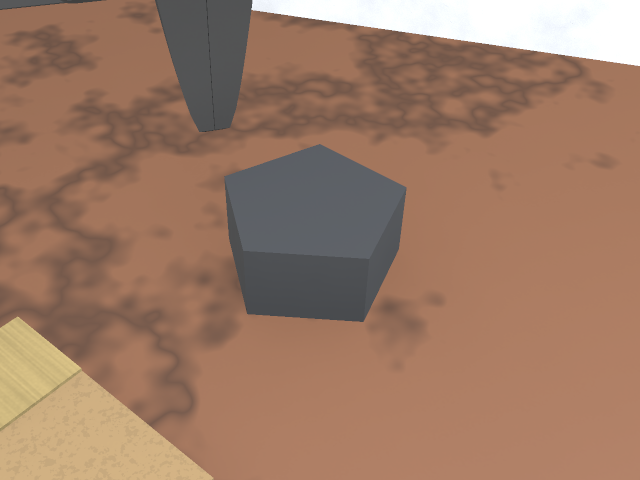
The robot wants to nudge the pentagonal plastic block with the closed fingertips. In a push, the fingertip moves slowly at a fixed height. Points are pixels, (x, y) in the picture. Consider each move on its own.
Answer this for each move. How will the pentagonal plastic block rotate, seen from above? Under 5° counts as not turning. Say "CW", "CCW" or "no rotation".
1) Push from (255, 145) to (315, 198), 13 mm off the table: CW
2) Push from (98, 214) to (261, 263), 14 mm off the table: CCW
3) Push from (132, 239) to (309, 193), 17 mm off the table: CW
